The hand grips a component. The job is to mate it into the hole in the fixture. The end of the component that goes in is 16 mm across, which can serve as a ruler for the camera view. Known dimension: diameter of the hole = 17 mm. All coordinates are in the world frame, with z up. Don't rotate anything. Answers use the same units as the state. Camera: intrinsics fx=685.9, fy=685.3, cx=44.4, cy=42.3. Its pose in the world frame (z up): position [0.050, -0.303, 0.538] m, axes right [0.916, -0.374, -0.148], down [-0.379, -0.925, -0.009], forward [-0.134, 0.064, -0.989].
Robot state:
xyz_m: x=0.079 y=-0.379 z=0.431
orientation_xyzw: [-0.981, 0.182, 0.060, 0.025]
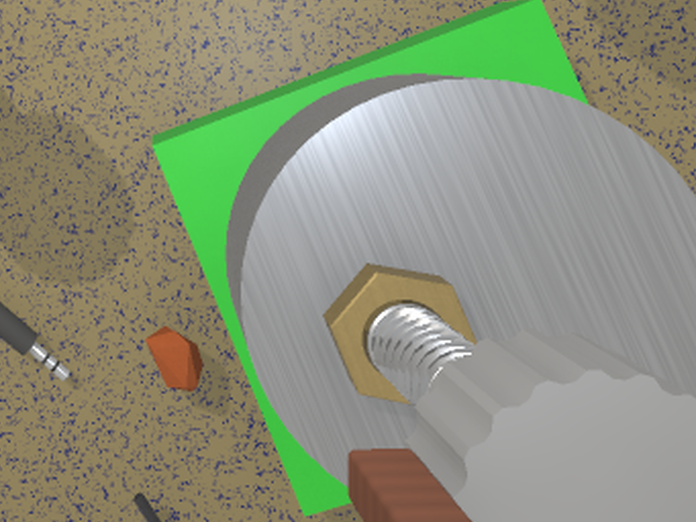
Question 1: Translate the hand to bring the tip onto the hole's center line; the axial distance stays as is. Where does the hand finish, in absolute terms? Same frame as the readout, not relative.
x=0.080 y=-0.380 z=0.431
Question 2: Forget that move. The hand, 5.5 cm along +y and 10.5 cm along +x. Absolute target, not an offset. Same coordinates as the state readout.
x=0.184 y=-0.324 z=0.431
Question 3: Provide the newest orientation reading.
[-0.981, 0.182, 0.060, 0.025]
